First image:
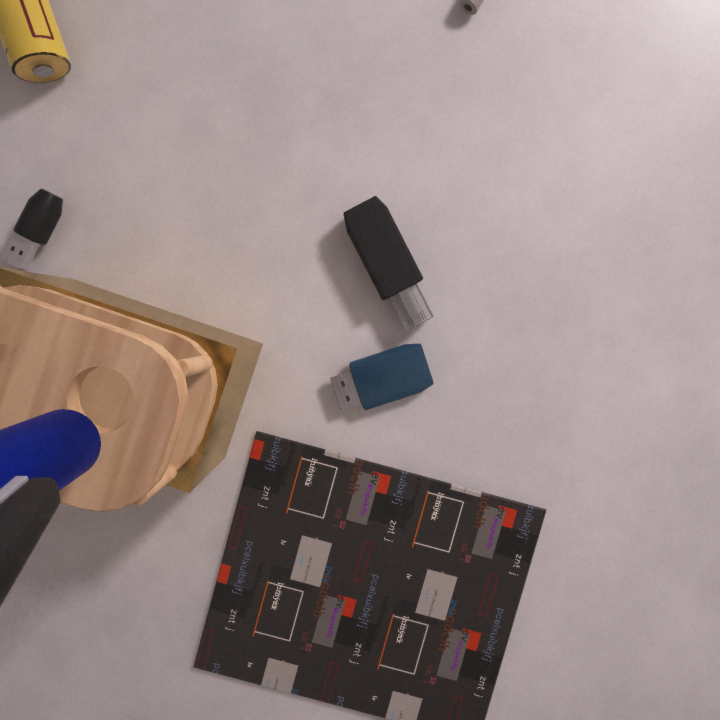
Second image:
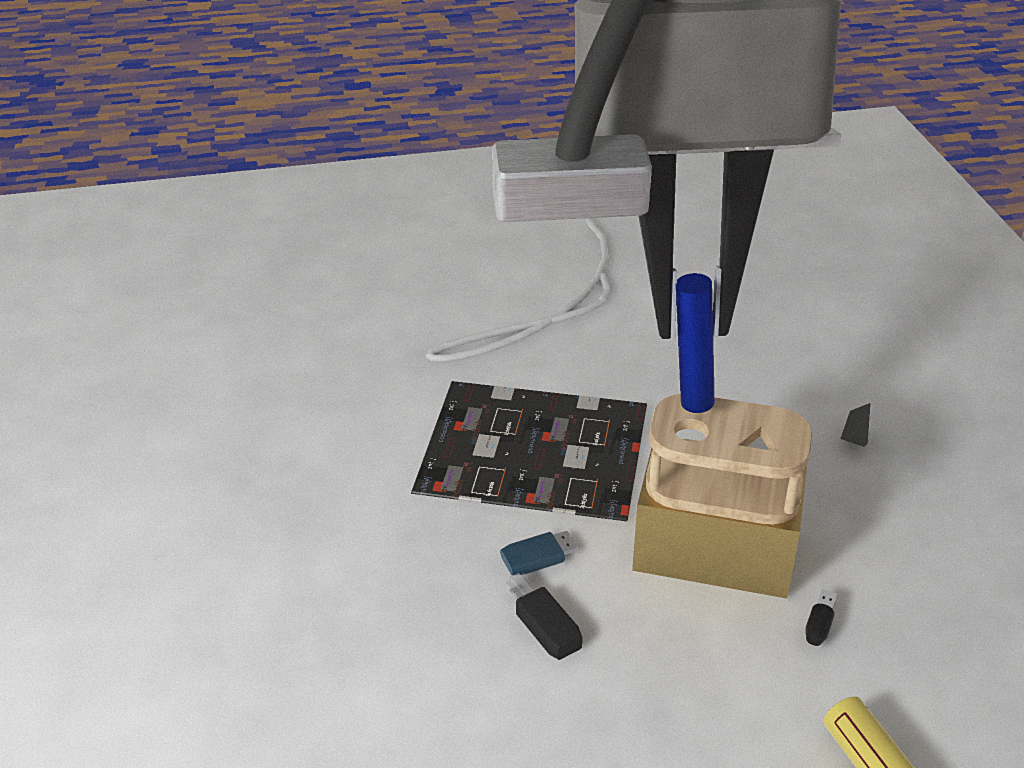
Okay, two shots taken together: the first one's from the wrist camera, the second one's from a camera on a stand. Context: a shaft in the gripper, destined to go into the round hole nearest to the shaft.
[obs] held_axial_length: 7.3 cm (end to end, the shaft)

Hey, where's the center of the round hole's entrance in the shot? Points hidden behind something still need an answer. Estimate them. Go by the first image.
[100, 399]
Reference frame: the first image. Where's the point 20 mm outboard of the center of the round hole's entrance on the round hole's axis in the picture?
[58, 411]
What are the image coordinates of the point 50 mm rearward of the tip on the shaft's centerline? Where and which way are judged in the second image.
[695, 322]
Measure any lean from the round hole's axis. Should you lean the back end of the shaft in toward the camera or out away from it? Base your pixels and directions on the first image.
away
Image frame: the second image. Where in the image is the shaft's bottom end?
[697, 402]
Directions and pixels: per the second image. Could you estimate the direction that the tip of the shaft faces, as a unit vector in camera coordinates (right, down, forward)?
[0.12, 0.77, 0.62]
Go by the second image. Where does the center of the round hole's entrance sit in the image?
[691, 430]
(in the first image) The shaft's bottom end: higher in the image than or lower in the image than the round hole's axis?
Lower
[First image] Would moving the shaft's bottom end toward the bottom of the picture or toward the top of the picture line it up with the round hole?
Up
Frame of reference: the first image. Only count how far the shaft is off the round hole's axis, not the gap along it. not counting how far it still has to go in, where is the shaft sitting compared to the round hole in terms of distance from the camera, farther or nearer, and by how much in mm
farther, 7 mm
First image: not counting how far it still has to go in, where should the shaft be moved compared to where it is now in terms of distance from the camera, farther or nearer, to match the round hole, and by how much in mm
nearer, 7 mm
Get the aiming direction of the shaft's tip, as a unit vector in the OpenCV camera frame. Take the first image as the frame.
[-0.11, -0.05, 0.99]
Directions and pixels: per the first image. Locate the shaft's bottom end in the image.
[64, 444]
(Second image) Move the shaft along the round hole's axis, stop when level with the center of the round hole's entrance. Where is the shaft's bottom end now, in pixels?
[696, 417]
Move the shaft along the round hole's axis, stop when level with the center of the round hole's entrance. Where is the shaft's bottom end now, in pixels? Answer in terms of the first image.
[85, 435]
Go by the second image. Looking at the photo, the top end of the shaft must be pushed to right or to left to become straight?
right
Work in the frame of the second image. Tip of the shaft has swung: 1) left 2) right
2
